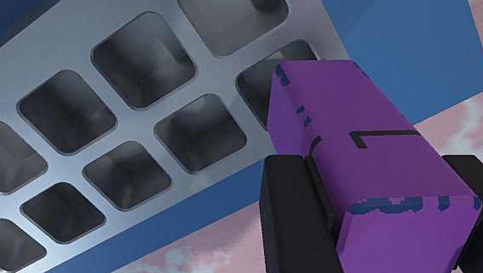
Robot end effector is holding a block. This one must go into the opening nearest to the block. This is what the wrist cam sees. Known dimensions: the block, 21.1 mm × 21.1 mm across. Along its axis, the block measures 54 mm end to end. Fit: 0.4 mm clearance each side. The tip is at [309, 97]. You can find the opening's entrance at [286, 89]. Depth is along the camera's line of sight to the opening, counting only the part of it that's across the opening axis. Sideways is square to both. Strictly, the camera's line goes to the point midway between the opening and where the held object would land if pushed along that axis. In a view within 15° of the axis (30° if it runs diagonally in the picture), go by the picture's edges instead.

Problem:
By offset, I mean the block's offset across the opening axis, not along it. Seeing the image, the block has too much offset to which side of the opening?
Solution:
The right
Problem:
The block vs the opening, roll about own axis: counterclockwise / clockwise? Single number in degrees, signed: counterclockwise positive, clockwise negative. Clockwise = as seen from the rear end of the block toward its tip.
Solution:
-34
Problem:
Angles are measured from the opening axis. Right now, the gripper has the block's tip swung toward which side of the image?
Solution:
Left
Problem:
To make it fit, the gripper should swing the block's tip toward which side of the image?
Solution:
Right
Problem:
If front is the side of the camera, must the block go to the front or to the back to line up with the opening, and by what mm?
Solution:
To the back, 0.7 mm.
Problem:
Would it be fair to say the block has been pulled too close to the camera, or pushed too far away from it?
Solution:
pulled
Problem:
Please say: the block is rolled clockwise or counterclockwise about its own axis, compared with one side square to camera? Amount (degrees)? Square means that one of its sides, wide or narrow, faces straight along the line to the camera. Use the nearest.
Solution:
Clockwise, 35 degrees
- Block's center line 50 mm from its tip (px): [392, 235]
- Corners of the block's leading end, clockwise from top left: [276, 62], [355, 61], [339, 129], [268, 131]
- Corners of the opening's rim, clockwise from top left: [232, 79], [305, 36], [338, 98], [270, 134]
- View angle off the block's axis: 32 degrees
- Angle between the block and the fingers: 3 degrees
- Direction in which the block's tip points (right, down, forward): [-0.05, -0.57, 0.82]
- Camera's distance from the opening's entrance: 13.1 cm
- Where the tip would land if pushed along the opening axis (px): [301, 79]
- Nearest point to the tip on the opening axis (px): [293, 107]
